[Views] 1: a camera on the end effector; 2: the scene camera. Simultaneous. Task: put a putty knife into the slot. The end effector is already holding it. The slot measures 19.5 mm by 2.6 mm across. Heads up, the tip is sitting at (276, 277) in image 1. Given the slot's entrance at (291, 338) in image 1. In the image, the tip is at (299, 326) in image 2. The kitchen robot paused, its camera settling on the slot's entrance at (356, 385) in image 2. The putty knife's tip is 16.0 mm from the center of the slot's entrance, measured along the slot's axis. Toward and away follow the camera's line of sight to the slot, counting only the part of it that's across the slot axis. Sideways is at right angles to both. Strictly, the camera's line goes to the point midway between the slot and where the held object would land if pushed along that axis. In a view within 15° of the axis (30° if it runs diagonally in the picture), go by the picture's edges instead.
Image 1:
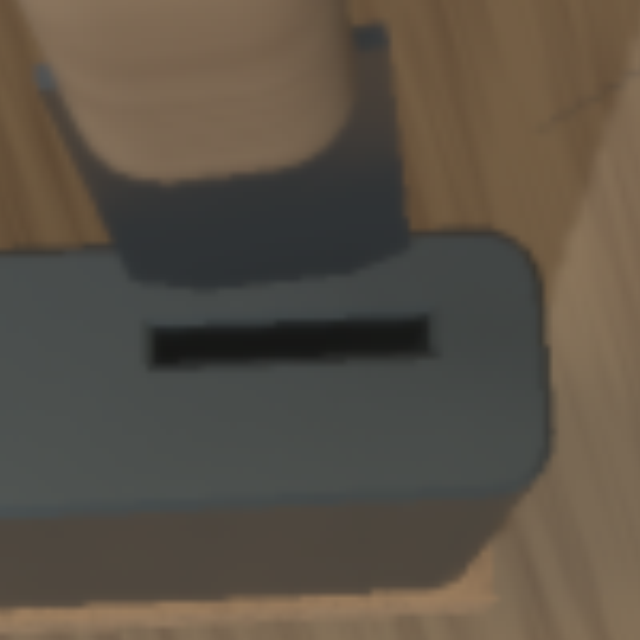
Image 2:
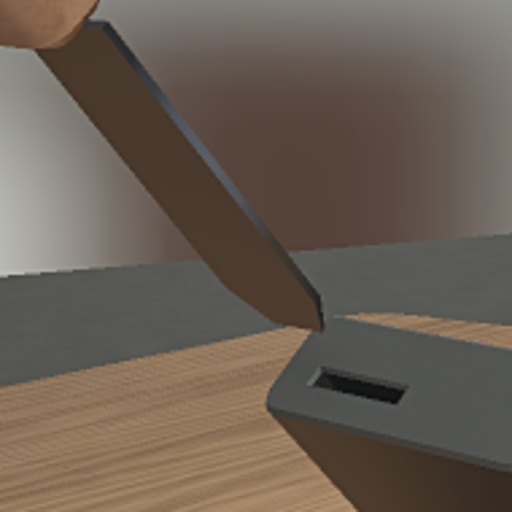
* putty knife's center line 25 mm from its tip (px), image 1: (254, 203)
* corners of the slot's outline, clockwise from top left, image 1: (152, 325), (428, 313), (431, 350), (154, 362)
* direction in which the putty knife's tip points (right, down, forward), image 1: [0.10, 0.28, 0.96]
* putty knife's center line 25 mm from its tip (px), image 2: (211, 214)
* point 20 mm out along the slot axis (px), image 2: (283, 299)
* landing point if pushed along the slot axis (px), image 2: (358, 395)
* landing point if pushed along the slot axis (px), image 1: (267, 318)

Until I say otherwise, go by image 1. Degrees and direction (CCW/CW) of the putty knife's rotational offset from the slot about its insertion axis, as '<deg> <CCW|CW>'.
3 CCW

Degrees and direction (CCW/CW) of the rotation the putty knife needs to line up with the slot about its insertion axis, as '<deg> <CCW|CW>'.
3 CW

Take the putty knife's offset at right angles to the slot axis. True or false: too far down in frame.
False

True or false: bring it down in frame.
True

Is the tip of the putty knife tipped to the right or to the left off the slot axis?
right
